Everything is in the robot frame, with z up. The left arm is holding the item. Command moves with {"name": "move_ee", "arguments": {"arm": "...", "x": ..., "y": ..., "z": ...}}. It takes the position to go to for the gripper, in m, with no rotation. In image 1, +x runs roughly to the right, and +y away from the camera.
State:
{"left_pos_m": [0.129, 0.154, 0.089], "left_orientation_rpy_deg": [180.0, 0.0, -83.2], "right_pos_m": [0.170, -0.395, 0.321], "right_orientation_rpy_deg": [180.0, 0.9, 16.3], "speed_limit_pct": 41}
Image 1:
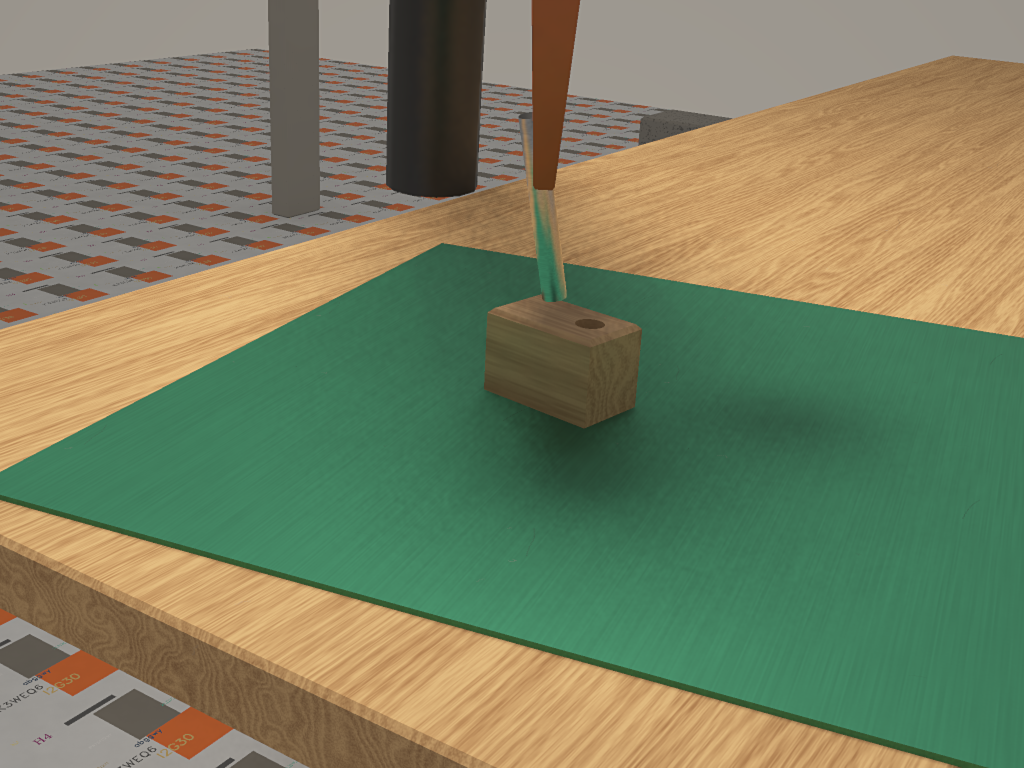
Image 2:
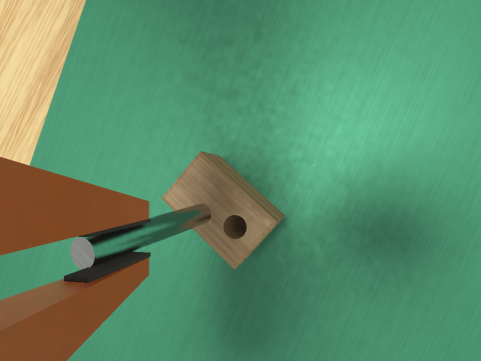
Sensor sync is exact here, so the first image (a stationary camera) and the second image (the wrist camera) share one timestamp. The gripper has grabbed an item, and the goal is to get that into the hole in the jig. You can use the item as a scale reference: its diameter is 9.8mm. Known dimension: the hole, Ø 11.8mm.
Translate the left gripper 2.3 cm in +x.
{"name": "move_ee", "arguments": {"arm": "left", "x": 0.152, "y": 0.154, "z": 0.089}}
